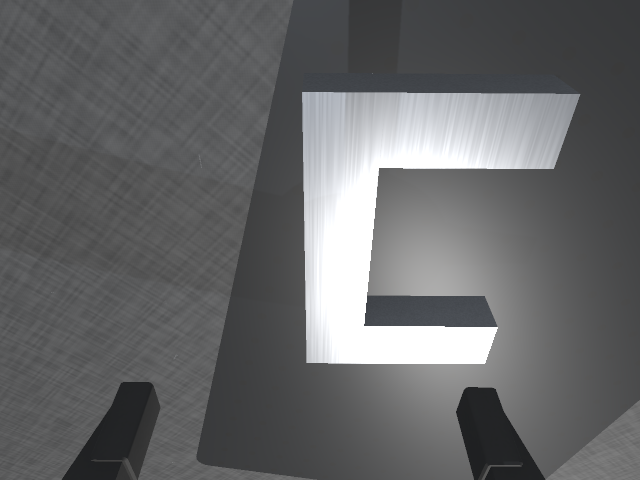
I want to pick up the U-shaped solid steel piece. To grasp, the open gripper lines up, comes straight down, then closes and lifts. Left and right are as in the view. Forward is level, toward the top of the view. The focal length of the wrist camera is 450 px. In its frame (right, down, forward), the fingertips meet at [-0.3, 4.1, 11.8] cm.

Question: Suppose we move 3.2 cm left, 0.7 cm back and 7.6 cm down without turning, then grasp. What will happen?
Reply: A finger hits the U-shaped solid steel piece on the way in.

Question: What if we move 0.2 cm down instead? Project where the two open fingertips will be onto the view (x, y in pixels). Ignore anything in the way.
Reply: [159, 389] and [457, 394]

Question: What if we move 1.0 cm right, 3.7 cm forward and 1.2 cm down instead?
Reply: [183, 256] and [520, 262]

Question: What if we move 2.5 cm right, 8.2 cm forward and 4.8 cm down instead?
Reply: [246, 12] and [576, 22]

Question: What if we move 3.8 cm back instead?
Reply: [184, 468] and [436, 471]
